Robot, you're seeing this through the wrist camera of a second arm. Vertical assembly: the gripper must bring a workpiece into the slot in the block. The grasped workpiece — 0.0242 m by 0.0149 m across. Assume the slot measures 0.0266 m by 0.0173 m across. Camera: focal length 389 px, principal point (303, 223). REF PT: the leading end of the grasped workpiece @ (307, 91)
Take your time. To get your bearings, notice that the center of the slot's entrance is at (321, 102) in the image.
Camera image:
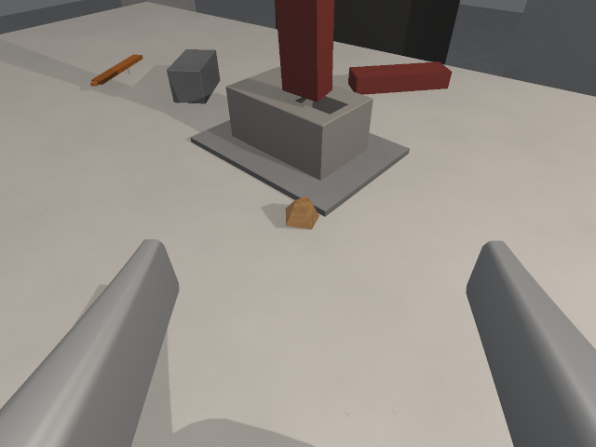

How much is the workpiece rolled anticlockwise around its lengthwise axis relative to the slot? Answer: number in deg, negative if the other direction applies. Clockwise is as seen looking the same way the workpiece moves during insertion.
6
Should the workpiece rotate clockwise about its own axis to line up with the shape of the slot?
Yes
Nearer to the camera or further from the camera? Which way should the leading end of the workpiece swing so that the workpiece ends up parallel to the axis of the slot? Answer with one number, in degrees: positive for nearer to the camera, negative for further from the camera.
7
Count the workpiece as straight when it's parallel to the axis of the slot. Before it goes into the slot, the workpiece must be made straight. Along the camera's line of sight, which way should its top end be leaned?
Away from the camera
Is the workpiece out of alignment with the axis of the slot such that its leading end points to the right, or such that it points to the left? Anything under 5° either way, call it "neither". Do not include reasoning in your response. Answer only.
neither
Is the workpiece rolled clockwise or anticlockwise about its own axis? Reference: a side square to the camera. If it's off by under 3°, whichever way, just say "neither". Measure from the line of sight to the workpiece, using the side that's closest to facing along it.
Clockwise
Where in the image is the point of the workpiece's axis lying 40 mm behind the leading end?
(305, 16)
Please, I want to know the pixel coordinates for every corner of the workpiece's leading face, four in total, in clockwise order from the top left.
(284, 91), (297, 81), (330, 91), (317, 102)
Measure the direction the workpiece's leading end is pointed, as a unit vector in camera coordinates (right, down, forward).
[0.03, 0.67, 0.74]
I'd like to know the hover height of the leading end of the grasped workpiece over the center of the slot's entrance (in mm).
7 mm
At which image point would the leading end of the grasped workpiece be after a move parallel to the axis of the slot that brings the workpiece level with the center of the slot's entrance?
(307, 102)
